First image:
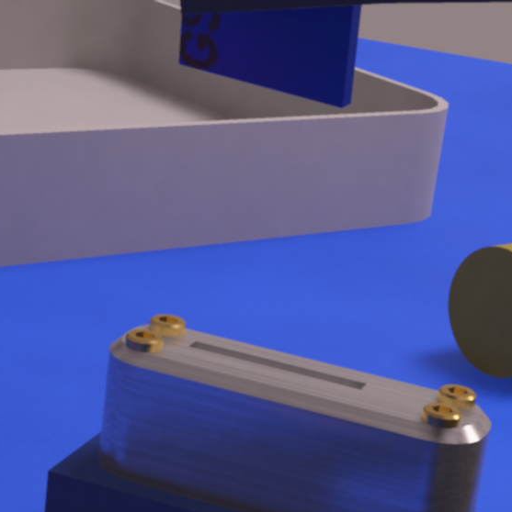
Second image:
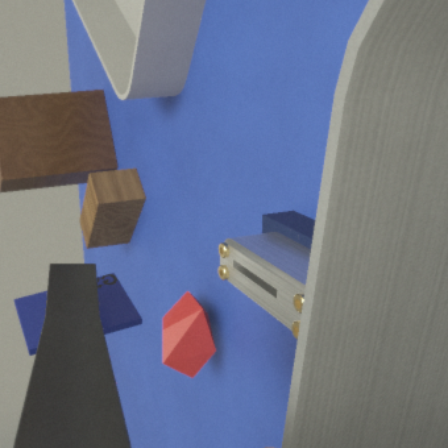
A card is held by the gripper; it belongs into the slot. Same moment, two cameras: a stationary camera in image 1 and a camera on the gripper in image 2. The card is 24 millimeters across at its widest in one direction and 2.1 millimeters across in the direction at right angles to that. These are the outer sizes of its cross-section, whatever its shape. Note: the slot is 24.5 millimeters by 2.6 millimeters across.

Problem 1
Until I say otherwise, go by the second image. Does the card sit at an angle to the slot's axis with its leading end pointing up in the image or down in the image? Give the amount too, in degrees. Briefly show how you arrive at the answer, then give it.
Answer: Leading end at (127, 296)
30 mm back along its center line: (27, 324)
If it were straight, that would be at (26, 312)
The difference has a component of 11.7 px down in the image
At about 3.6 px/mm, that's 11.7 / 3.6 = 3.2 mm
Its back end leans asin(3.2 / 30) = 6° that way, so its leading end points up in the image
Answer: up, 6°
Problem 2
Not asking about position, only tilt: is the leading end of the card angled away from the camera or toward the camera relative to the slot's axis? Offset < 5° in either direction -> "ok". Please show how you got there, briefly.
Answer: If it were straight, the card would be seen about 74° from end-on
It's seen about 77° from end-on
Its back end leans 77 - 74 = 3° away from the camera, so its leading end points toward the camera
Answer: ok
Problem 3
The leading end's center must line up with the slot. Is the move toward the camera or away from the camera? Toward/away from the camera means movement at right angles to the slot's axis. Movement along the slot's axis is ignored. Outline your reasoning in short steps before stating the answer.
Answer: The second image: leading end at (127, 296), slot at (253, 277)
The first image: leading end at (262, 84), slot at (276, 364)
Let g be the gap along the axis, d the offset away from the second image's camera, and s the offset downward in the second image
s ≈ -0.2 mm
In the second image it looks 35.8 mm out along the axis: 0.88 g + 0.47 d = 35.8
In the first image it looks -6.4 mm across the axis (right is positive): -0.99 d + 0.15 s = -6.4
Solving: g = 37.2 mm, d = 6.4 mm
Answer: toward
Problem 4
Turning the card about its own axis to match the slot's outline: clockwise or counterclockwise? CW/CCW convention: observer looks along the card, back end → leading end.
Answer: counterclockwise
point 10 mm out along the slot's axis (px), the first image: (286, 293)
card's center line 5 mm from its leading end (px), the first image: (266, 45)
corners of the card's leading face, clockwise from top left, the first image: (178, 64), (187, 61), (350, 105), (342, 109)
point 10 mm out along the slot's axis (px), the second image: (222, 282)
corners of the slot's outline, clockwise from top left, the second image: (233, 259), (277, 289), (276, 298), (233, 267)
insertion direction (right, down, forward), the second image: [0.97, -0.12, 0.21]
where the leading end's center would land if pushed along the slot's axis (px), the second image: (243, 278)
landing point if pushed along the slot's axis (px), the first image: (228, 360)
